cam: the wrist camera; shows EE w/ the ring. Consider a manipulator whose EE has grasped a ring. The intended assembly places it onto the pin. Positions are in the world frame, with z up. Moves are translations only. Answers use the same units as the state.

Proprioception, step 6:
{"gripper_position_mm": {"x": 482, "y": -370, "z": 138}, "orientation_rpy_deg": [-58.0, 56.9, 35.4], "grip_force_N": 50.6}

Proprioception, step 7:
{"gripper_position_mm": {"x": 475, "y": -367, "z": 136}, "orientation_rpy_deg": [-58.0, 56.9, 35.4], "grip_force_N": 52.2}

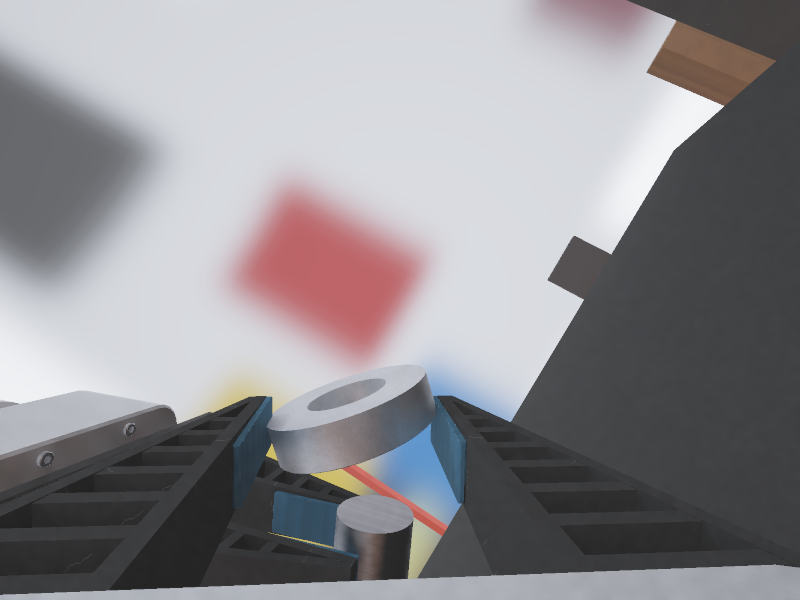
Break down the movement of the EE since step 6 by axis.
{"x": -7, "y": 3, "z": -2}
